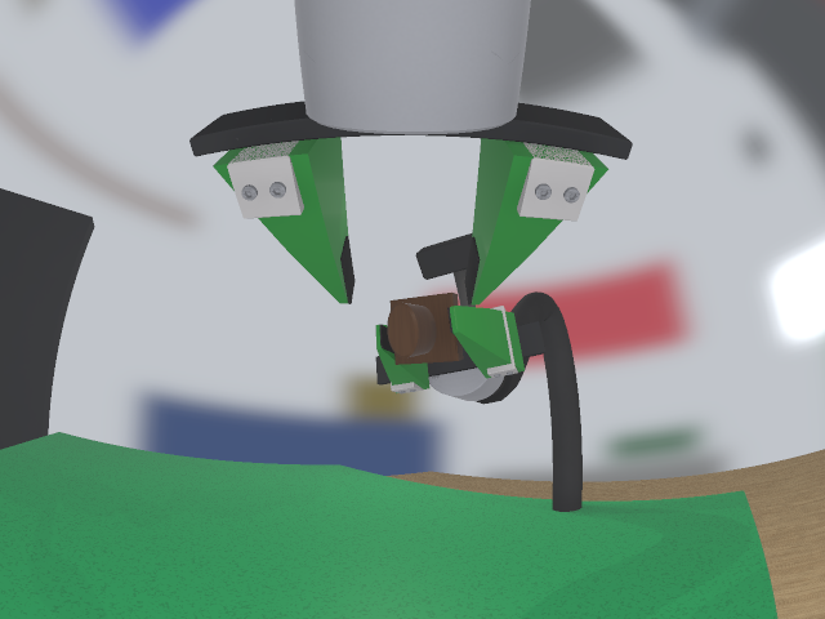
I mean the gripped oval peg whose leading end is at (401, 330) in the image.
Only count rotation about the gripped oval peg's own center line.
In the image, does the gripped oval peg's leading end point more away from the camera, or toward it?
toward
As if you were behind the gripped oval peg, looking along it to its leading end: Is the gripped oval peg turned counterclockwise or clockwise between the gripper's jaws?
counterclockwise
